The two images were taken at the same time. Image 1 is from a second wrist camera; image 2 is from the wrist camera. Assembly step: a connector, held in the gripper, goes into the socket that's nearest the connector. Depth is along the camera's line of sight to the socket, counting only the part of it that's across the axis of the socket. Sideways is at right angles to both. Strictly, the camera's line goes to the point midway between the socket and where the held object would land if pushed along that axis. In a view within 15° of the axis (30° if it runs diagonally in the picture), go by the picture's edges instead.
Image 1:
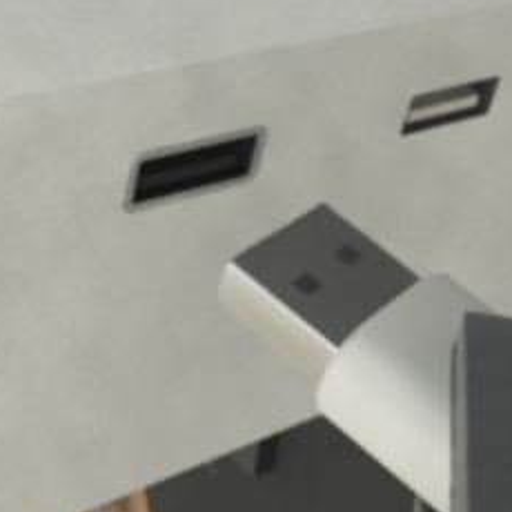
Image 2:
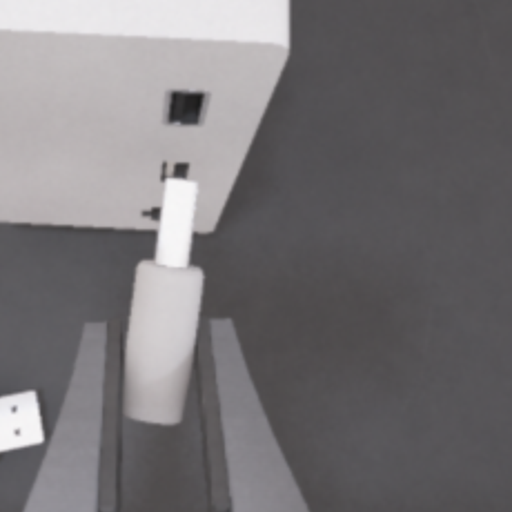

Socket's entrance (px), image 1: (196, 168)
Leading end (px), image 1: (270, 247)
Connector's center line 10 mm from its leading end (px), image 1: (360, 320)
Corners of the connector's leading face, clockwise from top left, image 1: (226, 259), (322, 198), (309, 235), (214, 298)
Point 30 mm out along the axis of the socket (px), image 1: (408, 396)
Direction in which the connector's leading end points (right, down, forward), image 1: [-0.77, -0.56, 0.31]
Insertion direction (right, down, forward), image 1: [-0.63, -0.55, 0.54]
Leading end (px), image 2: (182, 182)
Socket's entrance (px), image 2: (185, 108)
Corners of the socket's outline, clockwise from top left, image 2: (171, 91), (205, 92), (198, 125), (167, 123)
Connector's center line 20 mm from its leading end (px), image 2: (163, 321)
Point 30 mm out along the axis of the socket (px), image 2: (177, 312)
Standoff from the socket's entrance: 11.4 mm
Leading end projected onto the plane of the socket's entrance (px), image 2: (185, 108)
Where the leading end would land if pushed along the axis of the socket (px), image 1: (196, 168)

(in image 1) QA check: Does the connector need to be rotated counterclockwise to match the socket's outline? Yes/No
No

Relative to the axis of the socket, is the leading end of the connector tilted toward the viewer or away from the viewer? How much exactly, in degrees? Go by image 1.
13.1° toward

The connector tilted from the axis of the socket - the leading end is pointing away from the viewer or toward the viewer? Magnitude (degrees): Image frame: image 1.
13.1° toward

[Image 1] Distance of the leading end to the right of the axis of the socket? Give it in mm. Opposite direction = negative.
0.0

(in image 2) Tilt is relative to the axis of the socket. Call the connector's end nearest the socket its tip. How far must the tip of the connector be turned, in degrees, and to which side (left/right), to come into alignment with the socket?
5.5 degrees, left

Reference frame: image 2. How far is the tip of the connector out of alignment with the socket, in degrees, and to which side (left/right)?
5.5 degrees, right
